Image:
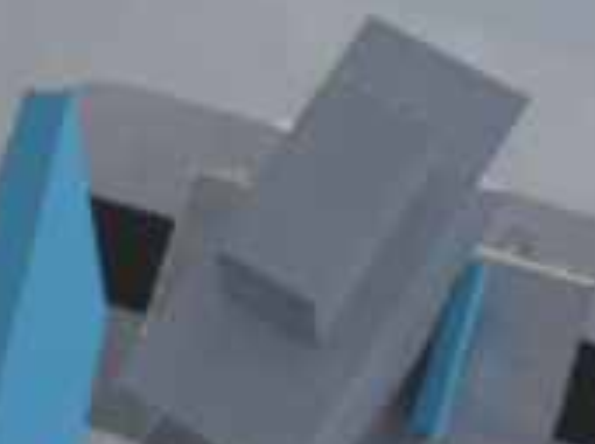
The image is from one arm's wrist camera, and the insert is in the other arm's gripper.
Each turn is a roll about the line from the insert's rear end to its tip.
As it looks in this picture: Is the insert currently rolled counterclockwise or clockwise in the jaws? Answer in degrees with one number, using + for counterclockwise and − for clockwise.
-14
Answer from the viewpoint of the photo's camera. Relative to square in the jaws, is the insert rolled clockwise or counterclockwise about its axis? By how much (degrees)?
Clockwise, 14 degrees
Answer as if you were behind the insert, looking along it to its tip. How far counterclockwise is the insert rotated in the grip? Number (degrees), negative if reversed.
14
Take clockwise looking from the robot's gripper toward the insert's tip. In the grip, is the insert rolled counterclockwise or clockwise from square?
Counterclockwise
